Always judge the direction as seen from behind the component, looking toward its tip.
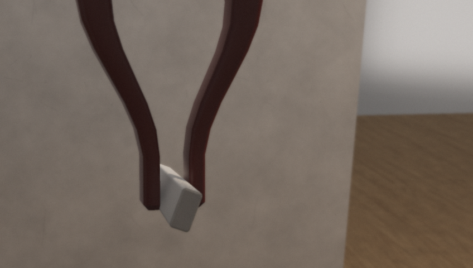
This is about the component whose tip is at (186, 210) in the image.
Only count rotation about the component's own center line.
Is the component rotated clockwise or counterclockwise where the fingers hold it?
Counterclockwise
